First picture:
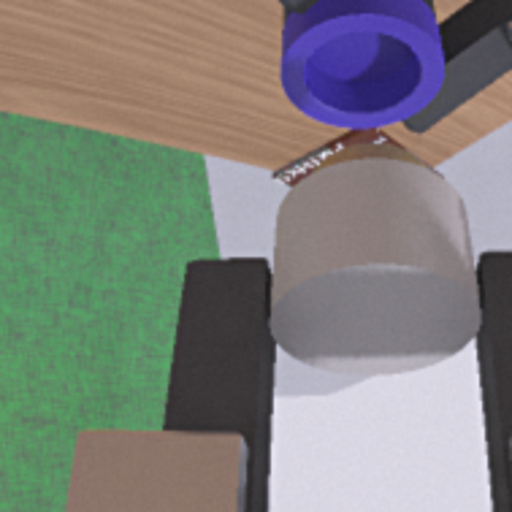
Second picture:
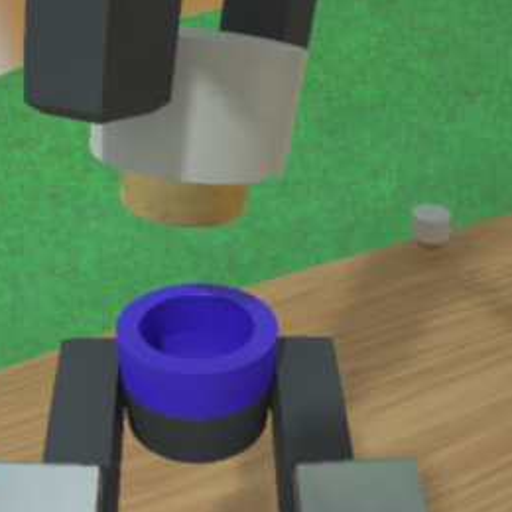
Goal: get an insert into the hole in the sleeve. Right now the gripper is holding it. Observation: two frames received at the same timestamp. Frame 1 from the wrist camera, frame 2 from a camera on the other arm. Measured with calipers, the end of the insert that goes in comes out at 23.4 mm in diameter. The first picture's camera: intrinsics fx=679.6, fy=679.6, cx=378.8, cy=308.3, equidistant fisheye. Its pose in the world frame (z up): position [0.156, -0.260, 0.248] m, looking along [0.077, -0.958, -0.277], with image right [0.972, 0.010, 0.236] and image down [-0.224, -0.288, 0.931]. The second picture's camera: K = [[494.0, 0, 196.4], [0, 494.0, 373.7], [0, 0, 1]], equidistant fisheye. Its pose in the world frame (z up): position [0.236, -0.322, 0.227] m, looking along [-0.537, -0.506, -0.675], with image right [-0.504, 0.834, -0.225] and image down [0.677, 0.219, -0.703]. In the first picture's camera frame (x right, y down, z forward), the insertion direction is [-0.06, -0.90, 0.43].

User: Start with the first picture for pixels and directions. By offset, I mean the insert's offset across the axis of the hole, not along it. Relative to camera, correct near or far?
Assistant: Near

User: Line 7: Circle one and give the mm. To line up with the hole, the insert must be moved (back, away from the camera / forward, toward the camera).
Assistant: Forward, toward the camera, 2.9 mm

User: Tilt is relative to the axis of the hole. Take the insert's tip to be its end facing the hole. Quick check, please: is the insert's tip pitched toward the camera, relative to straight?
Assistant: No

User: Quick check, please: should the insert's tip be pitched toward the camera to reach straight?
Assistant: Yes
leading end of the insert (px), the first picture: [370, 184]
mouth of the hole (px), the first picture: [362, 76]
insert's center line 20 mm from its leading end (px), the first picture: [373, 270]
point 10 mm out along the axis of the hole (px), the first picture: [365, 111]
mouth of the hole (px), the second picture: [197, 322]
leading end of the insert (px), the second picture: [182, 201]
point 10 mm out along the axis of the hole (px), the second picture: [196, 280]
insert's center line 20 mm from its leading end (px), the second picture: [194, 97]
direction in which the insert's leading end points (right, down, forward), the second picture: [-0.12, 0.73, 0.67]
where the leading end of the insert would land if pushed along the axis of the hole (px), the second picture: [184, 318]
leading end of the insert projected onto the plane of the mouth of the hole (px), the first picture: [363, 85]
